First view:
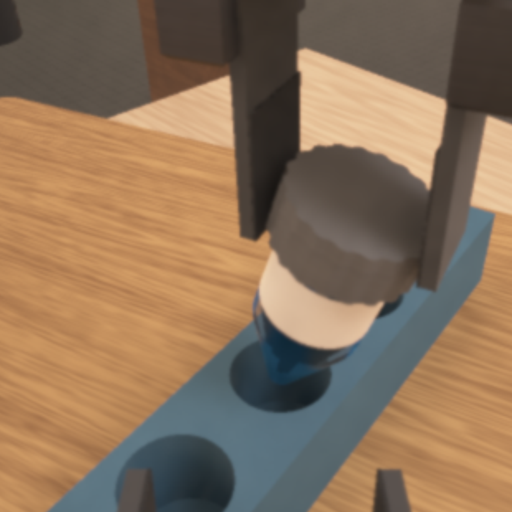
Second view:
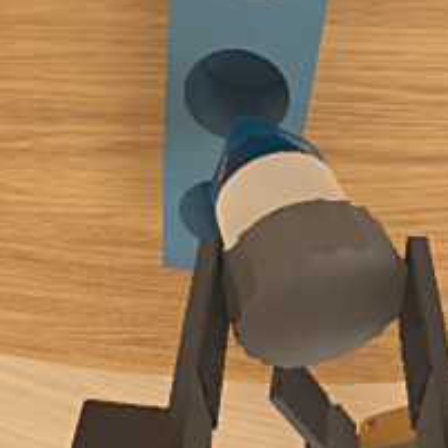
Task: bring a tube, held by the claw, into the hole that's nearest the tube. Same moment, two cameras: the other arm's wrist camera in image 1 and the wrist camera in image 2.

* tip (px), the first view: (280, 373)
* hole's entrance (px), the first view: (280, 372)
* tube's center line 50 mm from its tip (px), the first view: (338, 253)
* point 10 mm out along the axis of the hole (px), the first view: (279, 348)
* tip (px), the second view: (245, 124)
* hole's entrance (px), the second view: (236, 96)
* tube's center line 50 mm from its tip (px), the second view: (298, 252)
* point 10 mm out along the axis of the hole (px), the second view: (232, 116)
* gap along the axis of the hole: 5.9 mm
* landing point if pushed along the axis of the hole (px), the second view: (247, 113)
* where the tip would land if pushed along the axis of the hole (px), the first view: (280, 388)
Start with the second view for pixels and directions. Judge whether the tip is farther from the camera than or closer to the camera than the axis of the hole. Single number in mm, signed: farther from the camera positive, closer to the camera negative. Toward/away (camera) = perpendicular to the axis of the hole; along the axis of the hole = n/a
4.7
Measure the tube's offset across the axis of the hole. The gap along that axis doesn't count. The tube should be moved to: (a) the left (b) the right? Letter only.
a
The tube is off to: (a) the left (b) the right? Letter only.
b
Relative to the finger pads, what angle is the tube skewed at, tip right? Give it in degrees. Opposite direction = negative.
-18.4
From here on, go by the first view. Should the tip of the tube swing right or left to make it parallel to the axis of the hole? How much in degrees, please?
right, 16.1 degrees
